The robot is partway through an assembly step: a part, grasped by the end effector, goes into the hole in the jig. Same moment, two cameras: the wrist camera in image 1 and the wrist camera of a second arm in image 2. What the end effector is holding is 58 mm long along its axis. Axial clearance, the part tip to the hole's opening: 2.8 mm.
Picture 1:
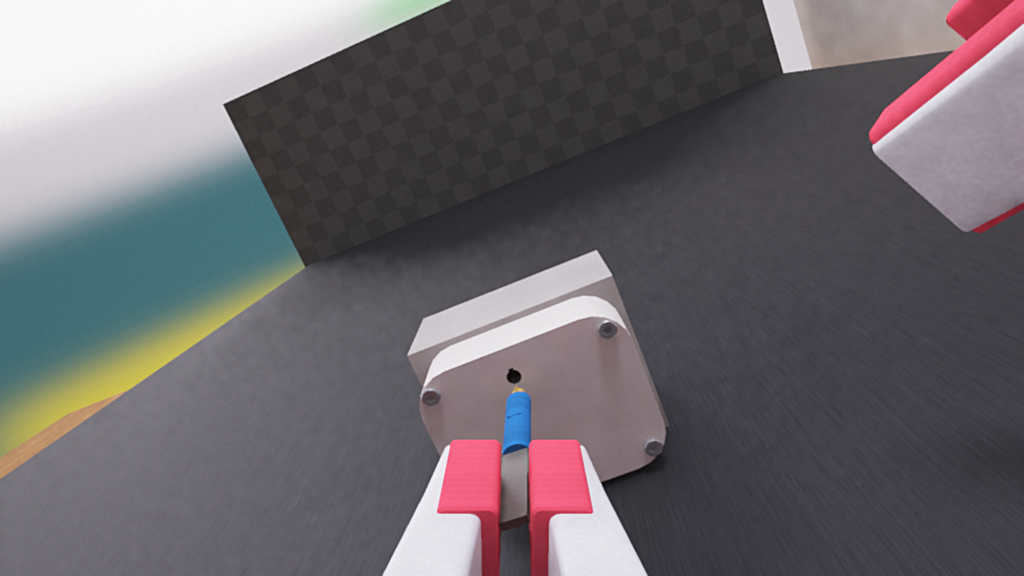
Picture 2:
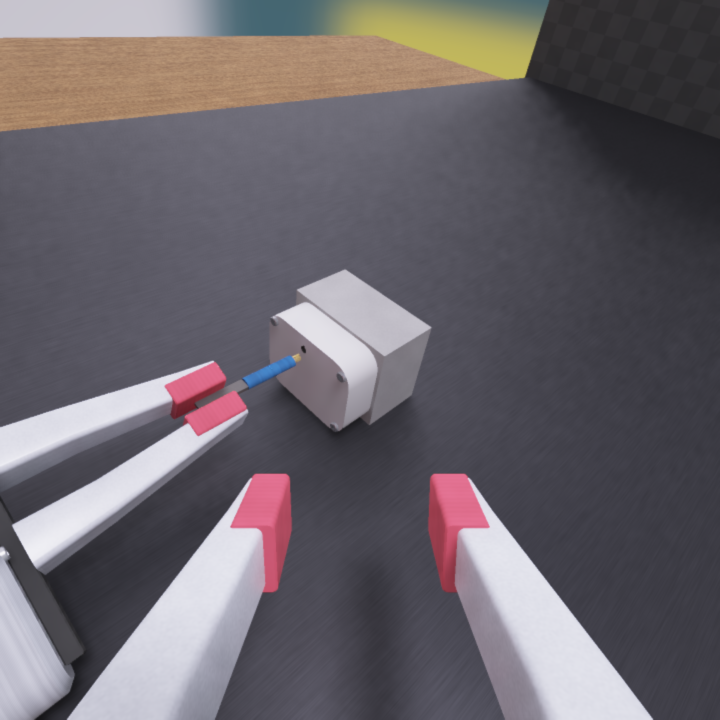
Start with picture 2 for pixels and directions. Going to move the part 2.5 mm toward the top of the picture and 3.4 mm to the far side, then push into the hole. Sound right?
Not yet. That move goes the wrong way. Twist the part 2.1° counterclockwise, as seen from its back end. Shift the part 2.5 mm toward the top of the picture and 3.4 mm to the near side. Then slide it straight in.
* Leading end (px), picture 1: (518, 393)
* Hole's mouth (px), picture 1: (513, 376)
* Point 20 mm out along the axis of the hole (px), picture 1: (514, 408)
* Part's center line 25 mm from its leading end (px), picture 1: (517, 438)
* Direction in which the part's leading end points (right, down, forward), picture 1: [0.02, -0.26, 0.97]
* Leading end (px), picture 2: (298, 357)
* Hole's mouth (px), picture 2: (303, 349)
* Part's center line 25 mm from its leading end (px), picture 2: (258, 377)
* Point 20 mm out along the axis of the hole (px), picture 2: (272, 365)
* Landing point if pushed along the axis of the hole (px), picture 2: (303, 355)
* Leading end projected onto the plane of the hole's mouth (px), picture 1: (518, 389)

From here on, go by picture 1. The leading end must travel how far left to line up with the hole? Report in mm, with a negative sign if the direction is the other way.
1.3

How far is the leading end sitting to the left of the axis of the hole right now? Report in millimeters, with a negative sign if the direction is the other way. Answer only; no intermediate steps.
-1.3
